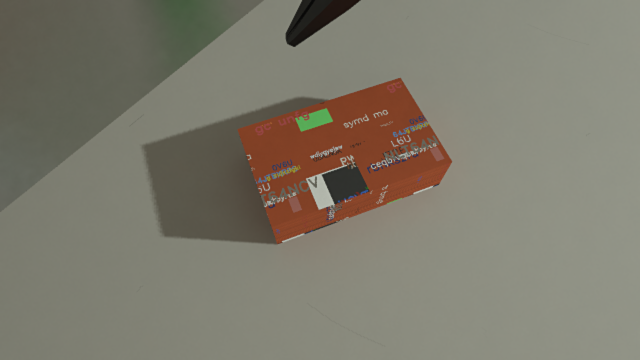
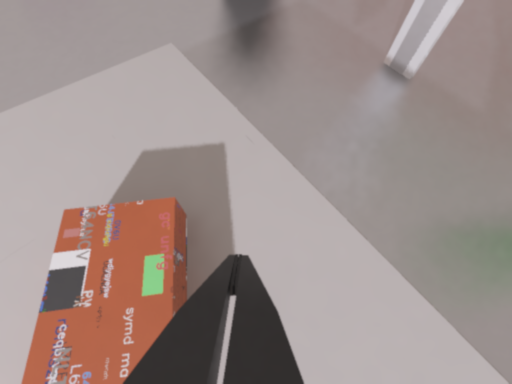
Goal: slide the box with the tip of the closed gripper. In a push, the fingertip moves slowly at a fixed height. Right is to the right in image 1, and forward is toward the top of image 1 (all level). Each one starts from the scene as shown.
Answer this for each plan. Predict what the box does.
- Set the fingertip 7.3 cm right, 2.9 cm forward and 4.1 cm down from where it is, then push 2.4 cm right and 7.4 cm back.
It slides, and turns clockwise by about 15° (seen from above).
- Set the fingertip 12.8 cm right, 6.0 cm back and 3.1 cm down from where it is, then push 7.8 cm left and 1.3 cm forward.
It slides, and turns counterclockwise by about 20° (seen from above).
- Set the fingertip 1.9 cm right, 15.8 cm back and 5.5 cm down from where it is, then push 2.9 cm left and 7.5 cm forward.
It slides, and turns clockwise by about 30° (seen from above).
